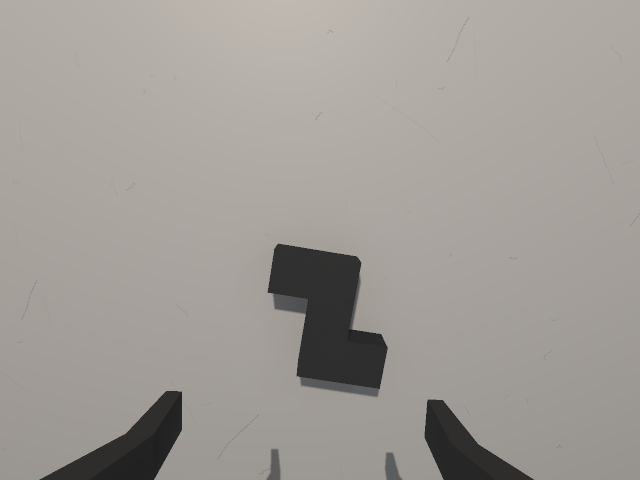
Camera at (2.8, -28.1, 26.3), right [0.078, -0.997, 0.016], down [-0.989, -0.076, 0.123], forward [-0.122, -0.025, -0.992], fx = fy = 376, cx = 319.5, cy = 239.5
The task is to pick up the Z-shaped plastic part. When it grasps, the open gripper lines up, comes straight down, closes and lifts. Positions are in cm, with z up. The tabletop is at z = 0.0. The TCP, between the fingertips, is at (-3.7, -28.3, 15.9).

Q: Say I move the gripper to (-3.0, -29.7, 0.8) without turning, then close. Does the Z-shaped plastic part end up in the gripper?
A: No
